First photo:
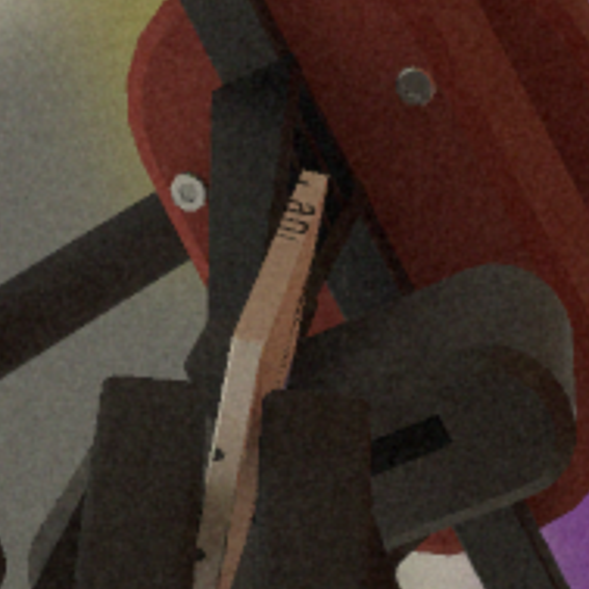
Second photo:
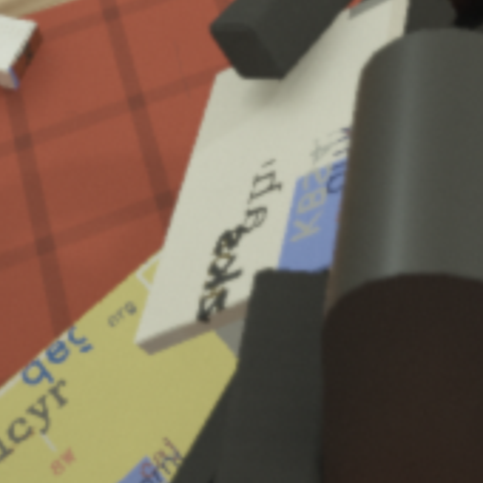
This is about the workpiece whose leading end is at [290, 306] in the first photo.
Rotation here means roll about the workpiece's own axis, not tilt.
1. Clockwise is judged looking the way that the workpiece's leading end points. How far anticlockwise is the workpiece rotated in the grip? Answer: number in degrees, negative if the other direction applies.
-7
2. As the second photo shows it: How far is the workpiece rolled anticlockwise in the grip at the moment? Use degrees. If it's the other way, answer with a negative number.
7
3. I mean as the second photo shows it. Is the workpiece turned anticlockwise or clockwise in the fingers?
anticlockwise
